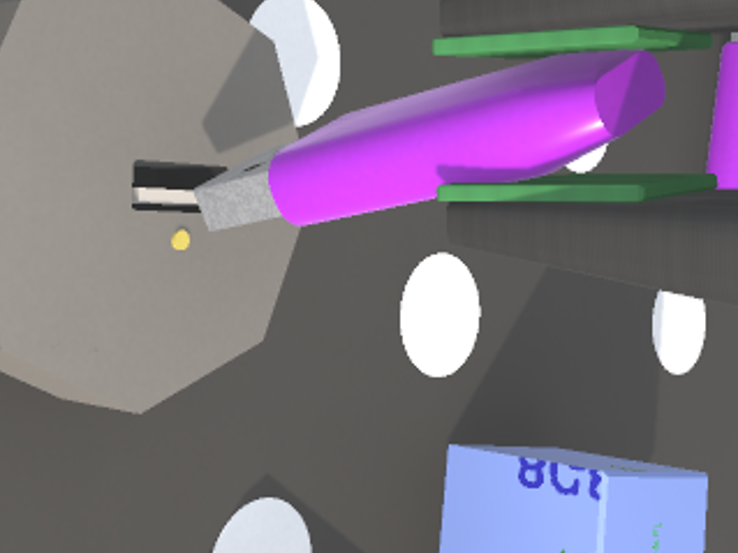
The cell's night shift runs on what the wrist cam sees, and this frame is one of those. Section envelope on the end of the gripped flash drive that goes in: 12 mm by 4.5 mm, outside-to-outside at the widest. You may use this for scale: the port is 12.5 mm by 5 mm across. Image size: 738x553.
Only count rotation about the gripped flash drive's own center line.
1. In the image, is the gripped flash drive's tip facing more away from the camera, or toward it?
away
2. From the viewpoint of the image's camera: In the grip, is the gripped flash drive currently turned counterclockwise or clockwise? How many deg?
counterclockwise, 18.7°
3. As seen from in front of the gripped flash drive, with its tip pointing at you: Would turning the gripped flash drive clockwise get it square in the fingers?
no
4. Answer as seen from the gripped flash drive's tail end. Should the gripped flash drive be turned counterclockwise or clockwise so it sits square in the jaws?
clockwise
